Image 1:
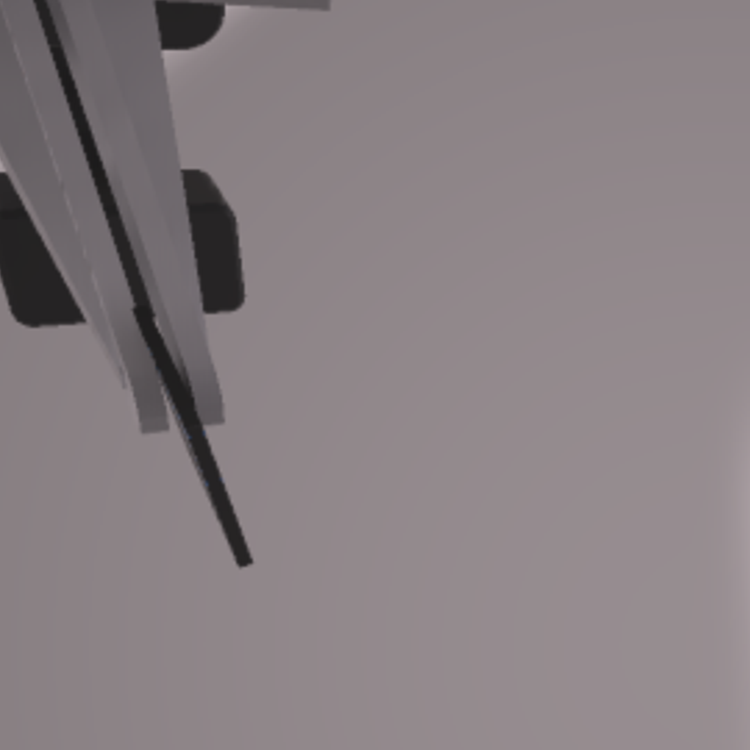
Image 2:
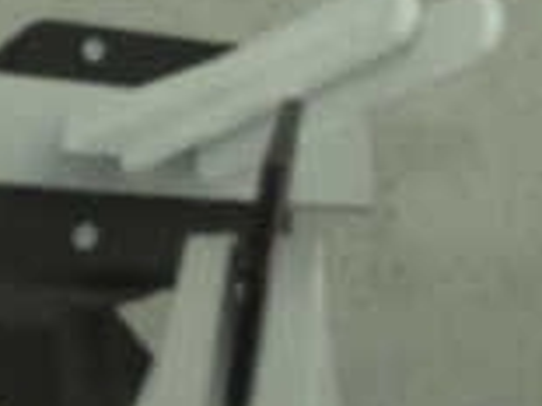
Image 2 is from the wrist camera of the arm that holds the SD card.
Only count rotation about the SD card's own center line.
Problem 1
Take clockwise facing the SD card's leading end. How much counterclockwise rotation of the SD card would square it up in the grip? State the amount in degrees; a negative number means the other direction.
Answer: -9
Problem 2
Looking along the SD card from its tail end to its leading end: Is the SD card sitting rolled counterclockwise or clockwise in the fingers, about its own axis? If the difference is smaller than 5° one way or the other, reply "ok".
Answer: Clockwise
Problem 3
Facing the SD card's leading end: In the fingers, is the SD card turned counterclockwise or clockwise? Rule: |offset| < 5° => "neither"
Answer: Counterclockwise
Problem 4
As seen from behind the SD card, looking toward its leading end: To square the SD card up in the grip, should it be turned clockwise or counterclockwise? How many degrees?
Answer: 9° counterclockwise
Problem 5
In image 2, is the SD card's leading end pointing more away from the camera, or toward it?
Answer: Away
